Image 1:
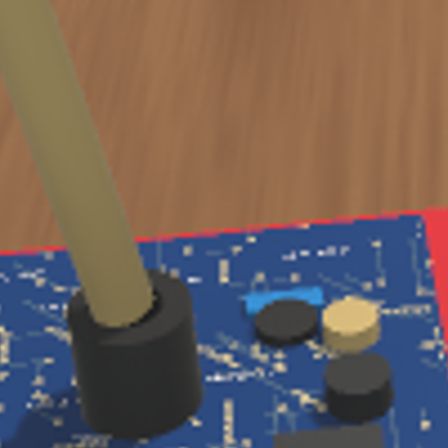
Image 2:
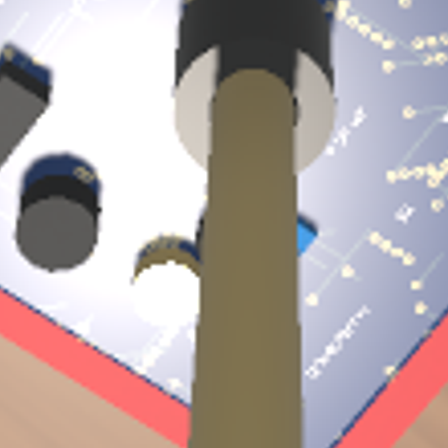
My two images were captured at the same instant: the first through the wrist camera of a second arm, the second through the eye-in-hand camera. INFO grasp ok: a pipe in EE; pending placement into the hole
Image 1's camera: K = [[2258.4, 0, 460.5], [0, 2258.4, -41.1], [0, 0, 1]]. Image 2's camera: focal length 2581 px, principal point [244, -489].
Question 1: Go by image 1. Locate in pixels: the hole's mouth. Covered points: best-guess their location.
[128, 305]

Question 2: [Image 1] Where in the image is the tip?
[122, 303]

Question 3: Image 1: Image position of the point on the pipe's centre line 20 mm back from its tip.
[69, 157]

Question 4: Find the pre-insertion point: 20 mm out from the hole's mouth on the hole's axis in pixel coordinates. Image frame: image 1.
[105, 141]

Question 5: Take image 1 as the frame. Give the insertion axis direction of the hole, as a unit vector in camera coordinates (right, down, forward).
[0.04, 0.87, 0.48]

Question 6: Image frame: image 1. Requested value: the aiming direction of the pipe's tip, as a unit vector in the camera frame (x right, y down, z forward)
[0.17, 0.79, 0.58]

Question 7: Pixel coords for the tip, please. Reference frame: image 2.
[253, 109]

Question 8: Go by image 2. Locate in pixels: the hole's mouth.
[254, 112]

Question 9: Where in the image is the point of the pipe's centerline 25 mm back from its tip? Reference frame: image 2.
[250, 226]

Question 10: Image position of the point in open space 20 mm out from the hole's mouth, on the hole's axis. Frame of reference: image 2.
[254, 251]

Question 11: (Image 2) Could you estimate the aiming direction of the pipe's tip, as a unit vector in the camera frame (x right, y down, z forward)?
[0.01, -0.09, 1.00]

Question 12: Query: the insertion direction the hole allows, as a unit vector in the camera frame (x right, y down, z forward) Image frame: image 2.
[0.00, -0.27, 0.96]

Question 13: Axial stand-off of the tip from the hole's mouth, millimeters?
1 mm

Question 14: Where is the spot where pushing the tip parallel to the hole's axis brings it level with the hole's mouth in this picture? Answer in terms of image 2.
[253, 104]

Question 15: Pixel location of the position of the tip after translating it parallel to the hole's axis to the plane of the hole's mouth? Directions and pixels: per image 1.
[123, 309]

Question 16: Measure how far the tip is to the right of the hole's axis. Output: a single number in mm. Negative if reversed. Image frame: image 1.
-1

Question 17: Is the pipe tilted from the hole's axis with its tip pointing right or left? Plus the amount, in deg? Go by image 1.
9° right

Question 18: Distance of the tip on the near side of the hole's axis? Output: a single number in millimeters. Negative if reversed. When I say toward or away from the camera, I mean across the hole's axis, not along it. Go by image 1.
0

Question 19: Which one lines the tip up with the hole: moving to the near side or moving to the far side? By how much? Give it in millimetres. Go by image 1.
0 mm

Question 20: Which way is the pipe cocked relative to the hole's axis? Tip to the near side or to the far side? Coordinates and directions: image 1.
far side

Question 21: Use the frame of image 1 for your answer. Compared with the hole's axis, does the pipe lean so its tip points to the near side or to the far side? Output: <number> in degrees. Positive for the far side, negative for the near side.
6

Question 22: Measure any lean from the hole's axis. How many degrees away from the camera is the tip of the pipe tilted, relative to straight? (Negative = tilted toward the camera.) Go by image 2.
10°

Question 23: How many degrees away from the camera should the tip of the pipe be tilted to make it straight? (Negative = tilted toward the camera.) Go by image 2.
-10°
